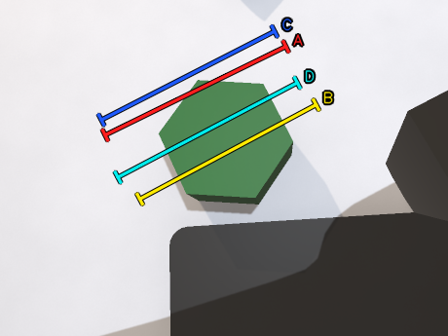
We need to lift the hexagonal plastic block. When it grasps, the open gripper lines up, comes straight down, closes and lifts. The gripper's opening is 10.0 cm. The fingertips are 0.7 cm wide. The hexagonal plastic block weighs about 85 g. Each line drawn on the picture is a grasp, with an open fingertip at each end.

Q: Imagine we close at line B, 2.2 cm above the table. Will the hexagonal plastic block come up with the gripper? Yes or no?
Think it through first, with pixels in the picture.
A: Open fingertips: (139, 199) and (316, 104)
Way in: clear.
The fingers overlap it by 1.3 cm from their tips.
Width at the pads: 5.5 cm
Once gripped, the pads press on it head-on.
Weight: about 85 g
Center of mass: (229, 145), 0.4 cm horizontally from the middle of where it's gripped
The pads can hold that.
Answer: Yes
